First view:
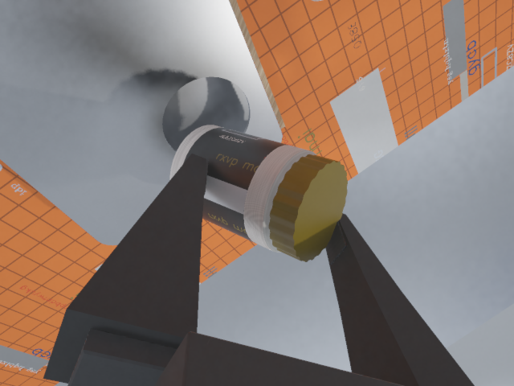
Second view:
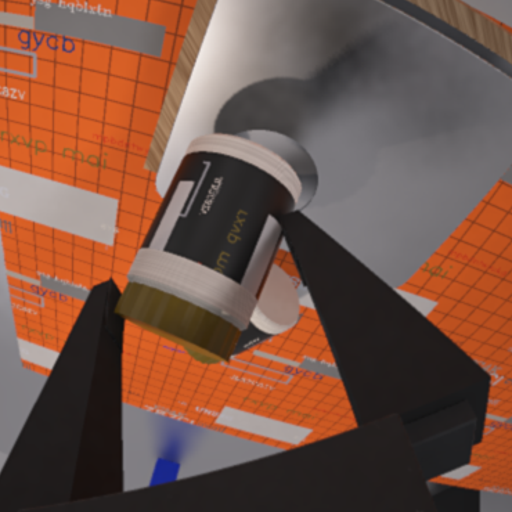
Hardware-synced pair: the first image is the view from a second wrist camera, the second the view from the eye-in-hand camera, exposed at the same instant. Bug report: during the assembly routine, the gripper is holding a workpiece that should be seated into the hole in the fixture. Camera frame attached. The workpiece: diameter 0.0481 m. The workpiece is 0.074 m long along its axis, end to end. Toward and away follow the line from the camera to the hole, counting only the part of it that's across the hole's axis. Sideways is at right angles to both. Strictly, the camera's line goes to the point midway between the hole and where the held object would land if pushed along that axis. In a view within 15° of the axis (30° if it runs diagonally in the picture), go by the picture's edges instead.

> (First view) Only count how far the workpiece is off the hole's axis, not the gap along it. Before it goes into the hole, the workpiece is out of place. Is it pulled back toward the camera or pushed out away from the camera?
Pushed out
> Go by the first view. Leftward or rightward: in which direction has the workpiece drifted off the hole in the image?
Leftward
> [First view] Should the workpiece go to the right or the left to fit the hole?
It should go to the right.
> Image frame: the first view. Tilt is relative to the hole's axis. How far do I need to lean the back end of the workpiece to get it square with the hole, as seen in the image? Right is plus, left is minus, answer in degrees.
-30°
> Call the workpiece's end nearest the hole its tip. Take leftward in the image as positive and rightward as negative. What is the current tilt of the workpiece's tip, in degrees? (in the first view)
30°
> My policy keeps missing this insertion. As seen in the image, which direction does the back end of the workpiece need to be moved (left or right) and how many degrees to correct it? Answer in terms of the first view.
Left, 30 degrees
